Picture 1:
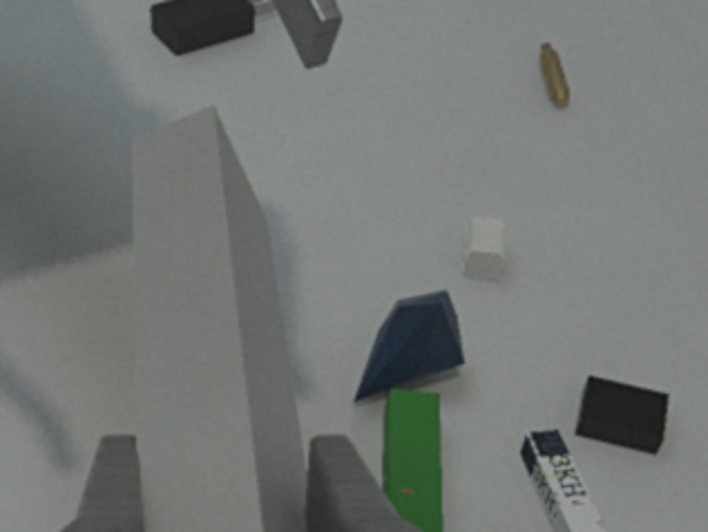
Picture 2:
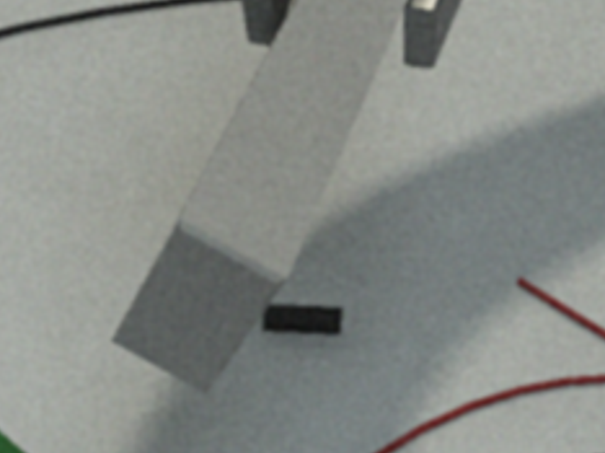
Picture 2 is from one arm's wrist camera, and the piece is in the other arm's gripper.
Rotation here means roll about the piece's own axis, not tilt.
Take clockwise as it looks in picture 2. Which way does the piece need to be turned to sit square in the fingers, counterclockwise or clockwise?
counterclockwise
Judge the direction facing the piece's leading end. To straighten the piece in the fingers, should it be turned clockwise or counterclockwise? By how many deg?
counterclockwise, 25°
